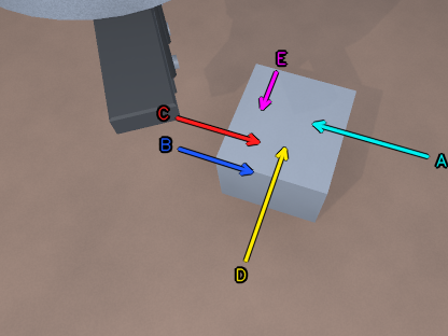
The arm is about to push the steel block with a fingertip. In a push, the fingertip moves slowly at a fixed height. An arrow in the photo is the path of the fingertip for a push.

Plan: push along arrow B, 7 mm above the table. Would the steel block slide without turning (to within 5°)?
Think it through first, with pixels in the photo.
The push goes from (179, 148) to (251, 171).
In the photo, it goes mostly right.
The center of mass is at (285, 144). Projected to the push's height, it's at (284, 155).
The push's line passes below the center of mass.
Pushing right, below the center of mass, turns it counterclockwise.
Answer: No
